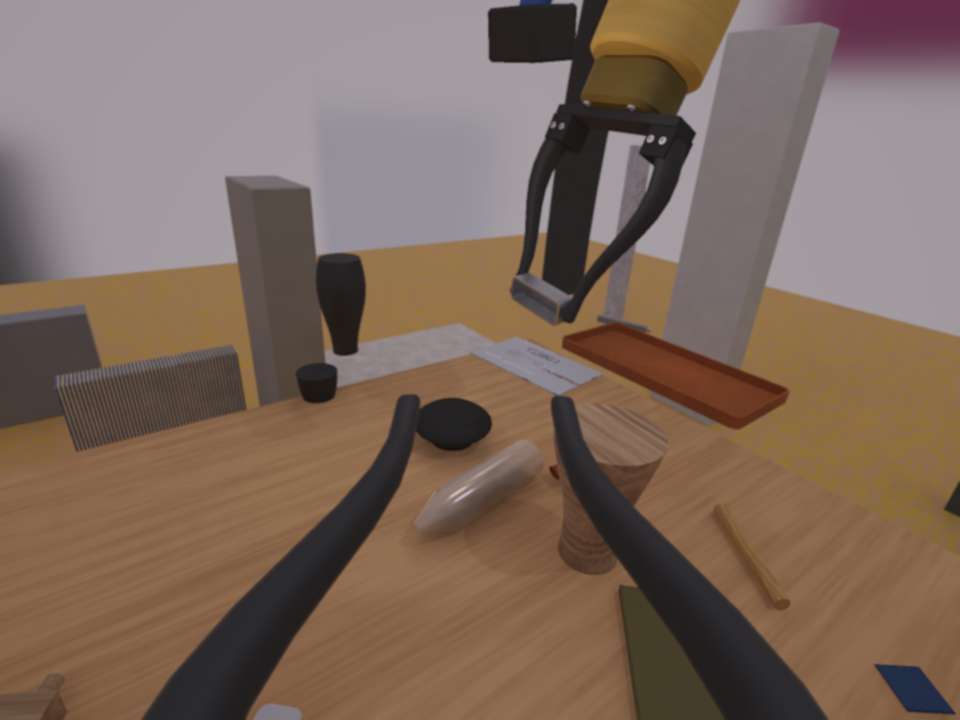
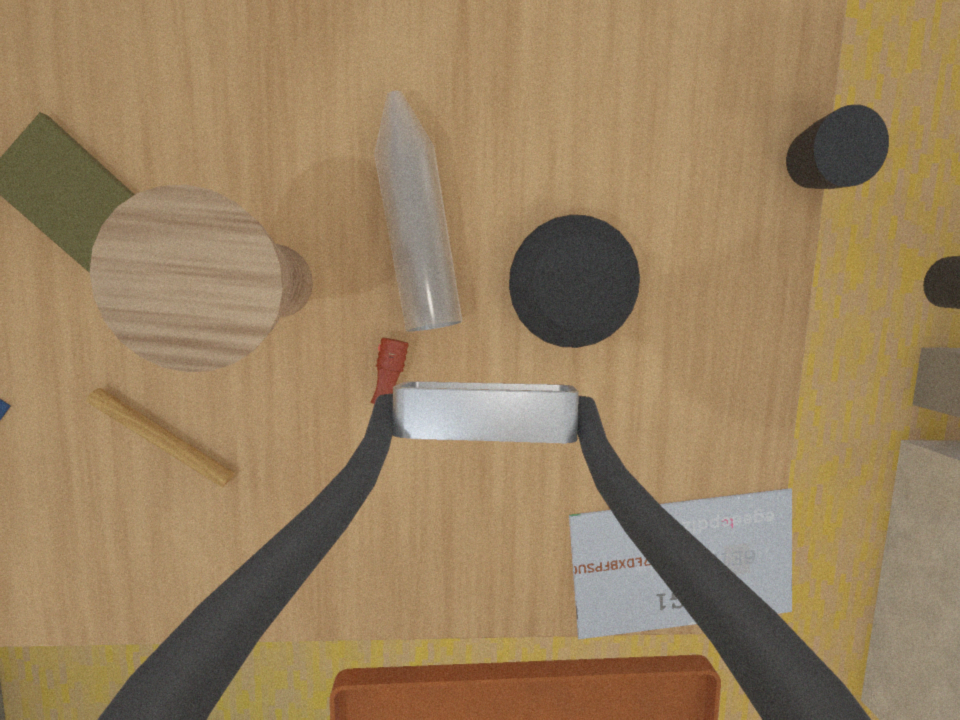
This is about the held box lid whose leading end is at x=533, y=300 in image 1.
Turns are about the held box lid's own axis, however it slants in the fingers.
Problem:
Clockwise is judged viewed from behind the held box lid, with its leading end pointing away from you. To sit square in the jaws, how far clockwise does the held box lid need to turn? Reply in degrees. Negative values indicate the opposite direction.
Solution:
4.7
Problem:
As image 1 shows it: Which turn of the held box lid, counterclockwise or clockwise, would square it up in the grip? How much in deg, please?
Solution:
counterclockwise, 4.7°
